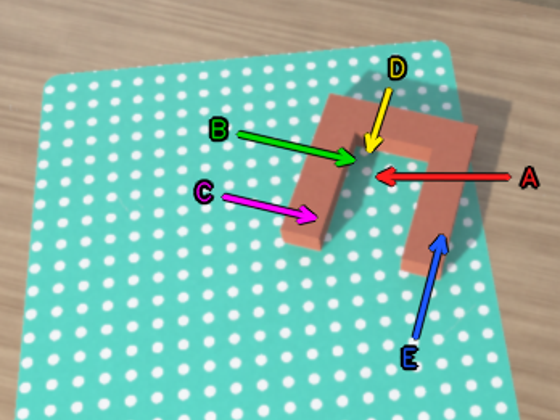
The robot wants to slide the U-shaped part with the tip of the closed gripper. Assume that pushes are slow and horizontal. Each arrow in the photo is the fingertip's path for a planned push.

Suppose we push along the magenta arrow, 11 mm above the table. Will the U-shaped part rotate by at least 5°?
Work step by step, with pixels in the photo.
The push goes from (224, 196) to (313, 217).
In the photo, it goes mostly right.
The center of mass is at (385, 172).
The push's line passes below the center of mass.
Pushing right, below the center of mass, turns it counterclockwise.
Answer: Yes.
